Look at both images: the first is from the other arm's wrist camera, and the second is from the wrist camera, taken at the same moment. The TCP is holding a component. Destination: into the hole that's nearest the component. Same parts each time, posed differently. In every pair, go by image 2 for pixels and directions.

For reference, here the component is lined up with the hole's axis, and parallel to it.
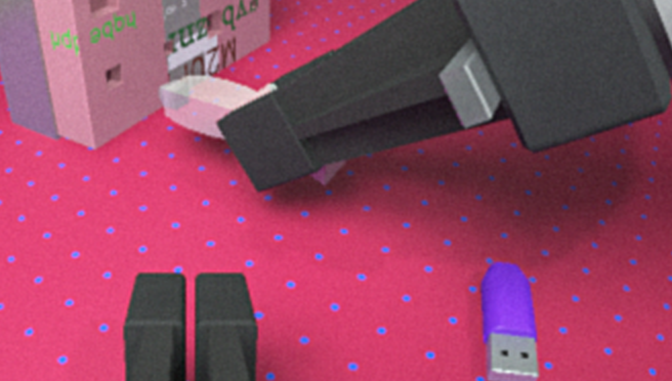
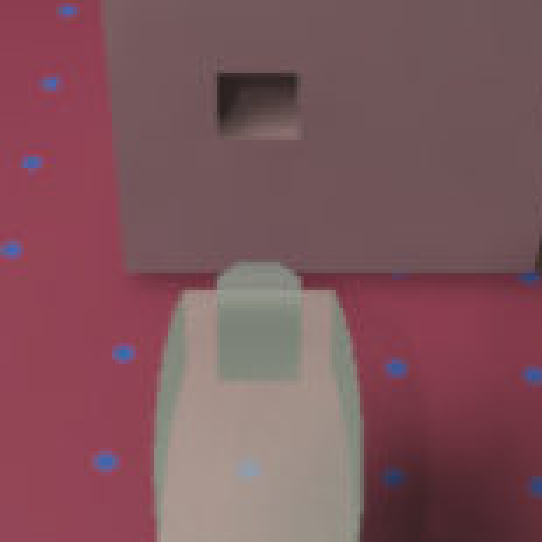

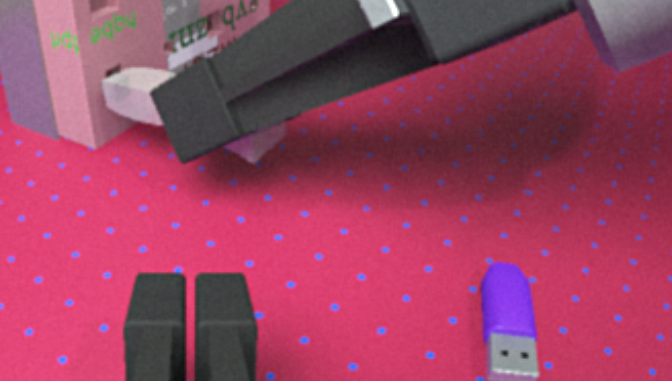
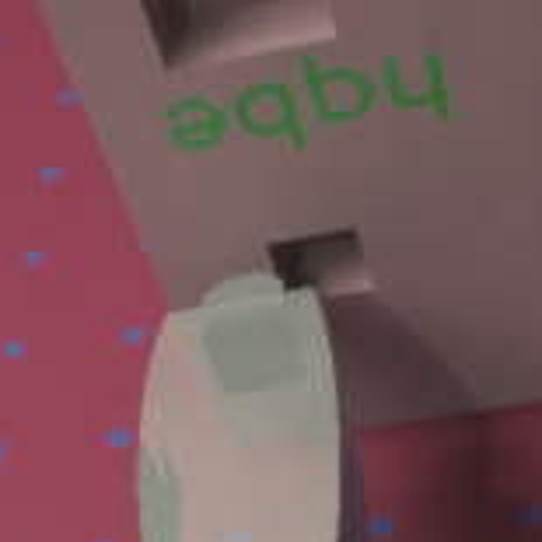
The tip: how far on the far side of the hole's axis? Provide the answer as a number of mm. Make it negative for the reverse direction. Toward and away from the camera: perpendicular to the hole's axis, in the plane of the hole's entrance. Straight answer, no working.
1.2

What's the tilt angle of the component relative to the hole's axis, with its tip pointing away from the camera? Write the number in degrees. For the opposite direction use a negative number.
2

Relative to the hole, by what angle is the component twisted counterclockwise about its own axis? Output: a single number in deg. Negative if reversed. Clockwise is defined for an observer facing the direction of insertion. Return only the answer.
-1

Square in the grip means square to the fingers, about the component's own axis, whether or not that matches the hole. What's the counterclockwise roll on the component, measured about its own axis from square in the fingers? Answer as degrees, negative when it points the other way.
14

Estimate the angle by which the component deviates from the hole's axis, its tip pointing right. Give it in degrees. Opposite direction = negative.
-1
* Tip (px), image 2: [251, 288]
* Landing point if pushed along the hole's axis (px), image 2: [251, 277]

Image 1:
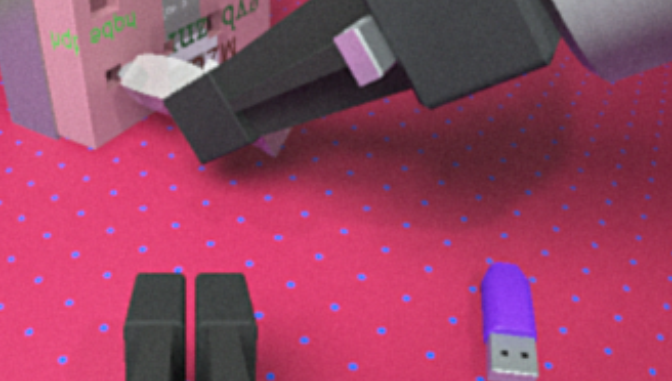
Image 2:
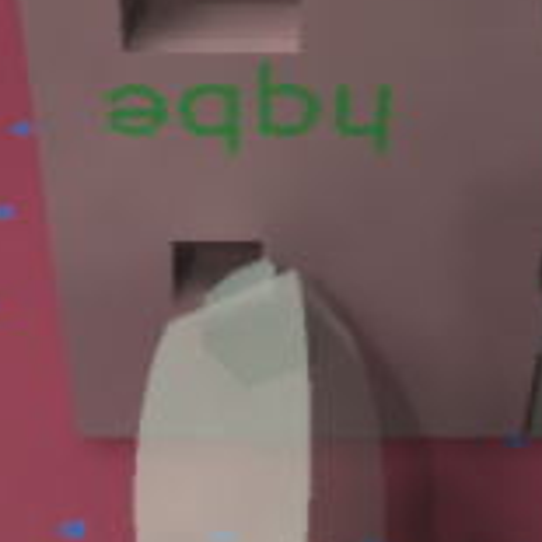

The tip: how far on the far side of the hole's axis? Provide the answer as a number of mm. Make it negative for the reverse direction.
-0.3

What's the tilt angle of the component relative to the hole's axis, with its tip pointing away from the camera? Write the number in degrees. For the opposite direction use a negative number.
0

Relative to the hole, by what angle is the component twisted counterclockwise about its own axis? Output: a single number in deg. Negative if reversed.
32

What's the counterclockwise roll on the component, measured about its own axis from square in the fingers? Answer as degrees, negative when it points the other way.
32

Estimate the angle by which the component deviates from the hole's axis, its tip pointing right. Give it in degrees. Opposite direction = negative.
0
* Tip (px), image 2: [260, 277]
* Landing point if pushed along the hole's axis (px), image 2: [260, 271]

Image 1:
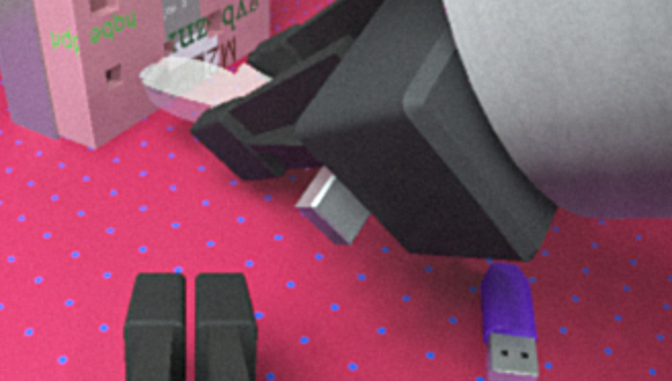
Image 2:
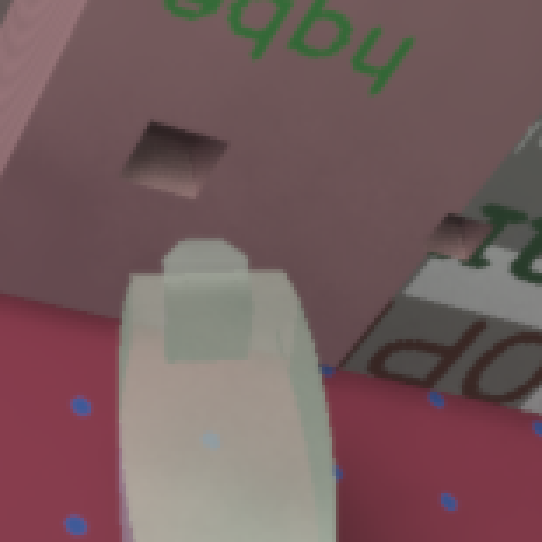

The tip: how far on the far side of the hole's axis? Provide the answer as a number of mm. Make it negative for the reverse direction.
-3.9

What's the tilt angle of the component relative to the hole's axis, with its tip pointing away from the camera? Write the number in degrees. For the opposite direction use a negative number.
-1

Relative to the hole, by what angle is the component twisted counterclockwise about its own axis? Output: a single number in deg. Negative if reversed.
22

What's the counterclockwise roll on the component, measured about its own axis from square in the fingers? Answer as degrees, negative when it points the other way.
-4

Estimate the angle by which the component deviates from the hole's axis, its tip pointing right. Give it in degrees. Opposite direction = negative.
0
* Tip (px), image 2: [200, 253]
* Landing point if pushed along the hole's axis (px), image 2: [188, 129]

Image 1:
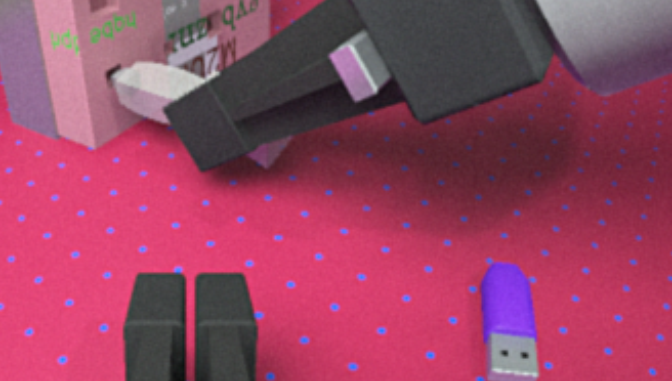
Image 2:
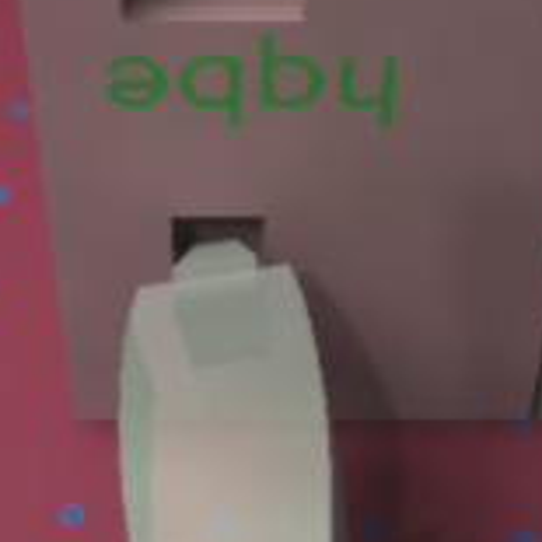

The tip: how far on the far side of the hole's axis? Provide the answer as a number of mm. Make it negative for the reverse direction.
0.2

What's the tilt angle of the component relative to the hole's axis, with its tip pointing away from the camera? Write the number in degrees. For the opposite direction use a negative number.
-4

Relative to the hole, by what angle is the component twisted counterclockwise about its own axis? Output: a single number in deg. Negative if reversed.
9

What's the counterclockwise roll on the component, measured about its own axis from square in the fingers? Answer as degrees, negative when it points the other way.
9

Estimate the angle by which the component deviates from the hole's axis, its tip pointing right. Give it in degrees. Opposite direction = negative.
-4
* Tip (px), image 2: [219, 256]
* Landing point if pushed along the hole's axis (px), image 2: [219, 252]

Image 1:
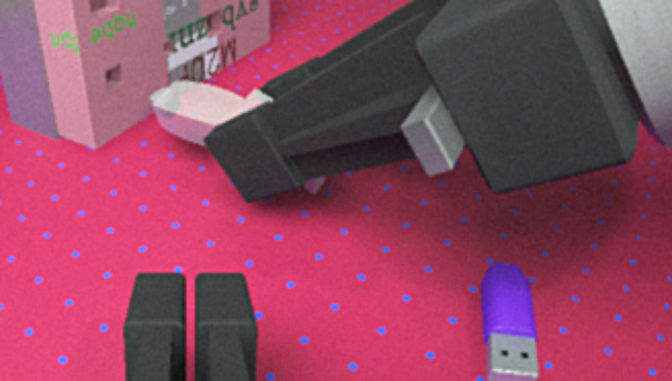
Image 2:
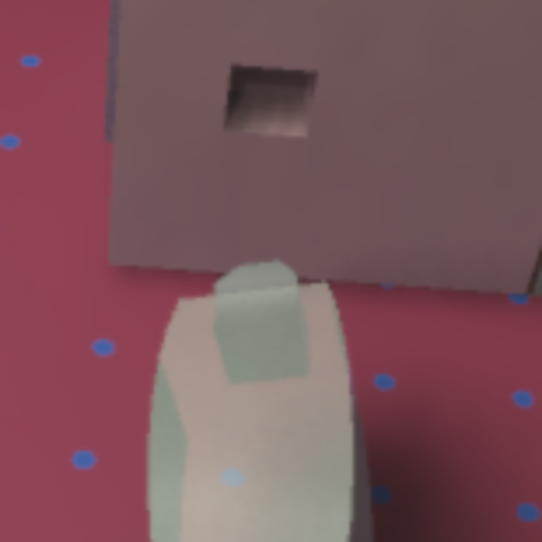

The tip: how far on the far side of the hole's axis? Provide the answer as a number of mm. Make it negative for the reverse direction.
4.0

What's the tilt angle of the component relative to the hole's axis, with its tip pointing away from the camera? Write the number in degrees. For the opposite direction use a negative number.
0

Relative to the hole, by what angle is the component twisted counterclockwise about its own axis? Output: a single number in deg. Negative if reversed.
16

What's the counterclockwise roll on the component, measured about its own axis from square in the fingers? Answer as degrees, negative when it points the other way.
10

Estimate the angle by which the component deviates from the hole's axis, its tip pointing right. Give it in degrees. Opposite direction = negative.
0
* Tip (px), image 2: [262, 277]
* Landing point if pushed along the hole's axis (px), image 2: [262, 134]
